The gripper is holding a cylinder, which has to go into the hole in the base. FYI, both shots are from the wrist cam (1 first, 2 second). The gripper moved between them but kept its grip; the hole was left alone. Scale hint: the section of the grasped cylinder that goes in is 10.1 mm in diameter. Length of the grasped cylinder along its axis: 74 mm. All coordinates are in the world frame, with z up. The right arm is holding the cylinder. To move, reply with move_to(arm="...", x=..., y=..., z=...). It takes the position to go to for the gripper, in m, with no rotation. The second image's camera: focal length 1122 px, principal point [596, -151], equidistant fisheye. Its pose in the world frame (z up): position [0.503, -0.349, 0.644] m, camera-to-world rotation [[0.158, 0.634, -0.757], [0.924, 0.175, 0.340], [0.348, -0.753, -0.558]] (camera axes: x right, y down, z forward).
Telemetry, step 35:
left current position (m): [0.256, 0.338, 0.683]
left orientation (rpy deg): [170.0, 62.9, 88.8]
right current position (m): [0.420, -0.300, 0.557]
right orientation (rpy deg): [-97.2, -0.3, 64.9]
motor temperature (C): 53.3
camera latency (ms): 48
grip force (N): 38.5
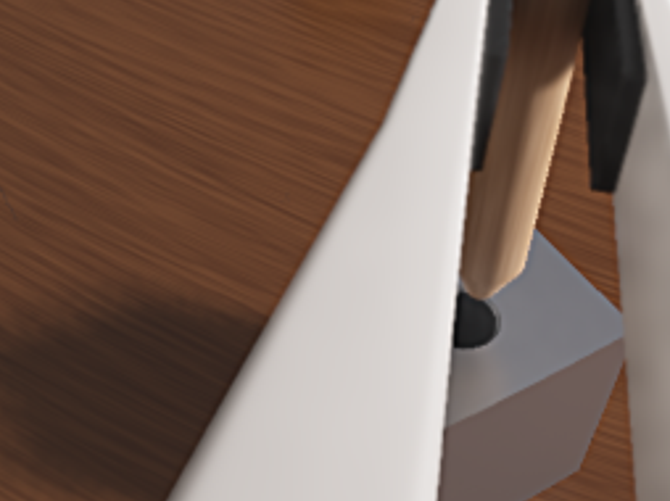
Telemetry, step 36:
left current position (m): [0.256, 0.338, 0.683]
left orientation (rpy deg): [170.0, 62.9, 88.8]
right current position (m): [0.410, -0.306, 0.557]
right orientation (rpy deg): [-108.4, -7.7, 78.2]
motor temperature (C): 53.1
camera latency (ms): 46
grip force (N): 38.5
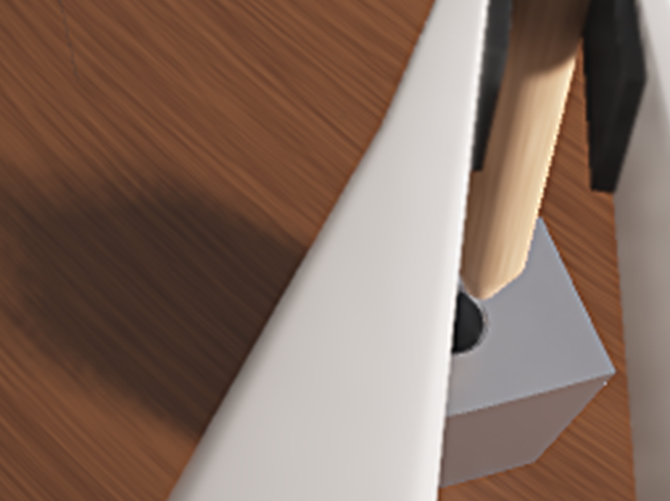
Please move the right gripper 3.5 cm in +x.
move_to(arm="right", x=0.445, y=-0.306, z=0.557)
